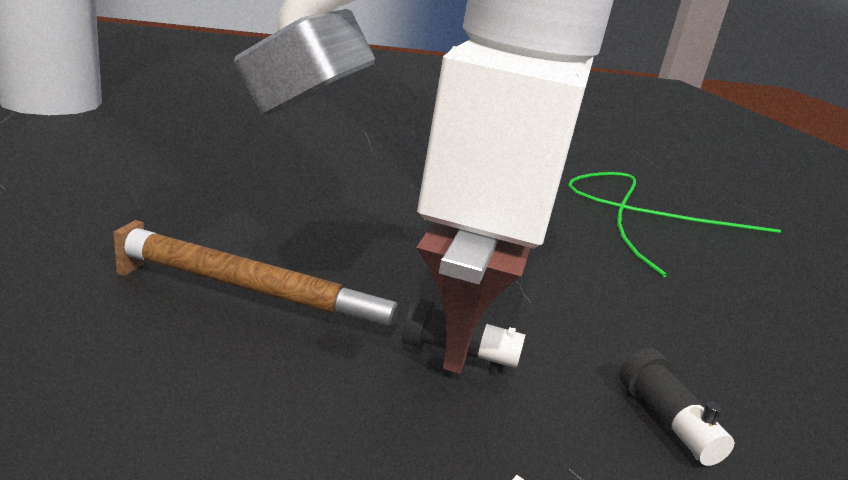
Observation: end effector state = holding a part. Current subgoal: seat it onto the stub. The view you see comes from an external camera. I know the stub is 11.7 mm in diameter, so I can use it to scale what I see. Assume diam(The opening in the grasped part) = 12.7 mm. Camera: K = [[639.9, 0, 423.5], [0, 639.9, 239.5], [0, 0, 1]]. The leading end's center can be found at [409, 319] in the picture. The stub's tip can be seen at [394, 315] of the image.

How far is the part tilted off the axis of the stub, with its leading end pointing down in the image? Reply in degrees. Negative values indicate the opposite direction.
0
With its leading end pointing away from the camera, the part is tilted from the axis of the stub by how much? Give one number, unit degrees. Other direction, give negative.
0
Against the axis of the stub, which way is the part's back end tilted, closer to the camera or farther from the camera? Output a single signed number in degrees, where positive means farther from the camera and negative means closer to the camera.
0
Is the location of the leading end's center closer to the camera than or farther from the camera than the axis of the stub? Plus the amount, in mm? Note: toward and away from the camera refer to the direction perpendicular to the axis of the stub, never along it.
Can't tell exactly from this view: somewhere between 1 mm closer and 9 mm farther. I'd look again from closer, or from another side.
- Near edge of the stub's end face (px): [392, 314]
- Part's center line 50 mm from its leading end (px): [518, 350]
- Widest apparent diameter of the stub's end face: 22 px
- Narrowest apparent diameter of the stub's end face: 4 px
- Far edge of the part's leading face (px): [413, 320]
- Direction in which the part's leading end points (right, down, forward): [-0.95, -0.25, 0.19]
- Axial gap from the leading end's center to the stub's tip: 7 mm
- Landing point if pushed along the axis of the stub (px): [394, 315]
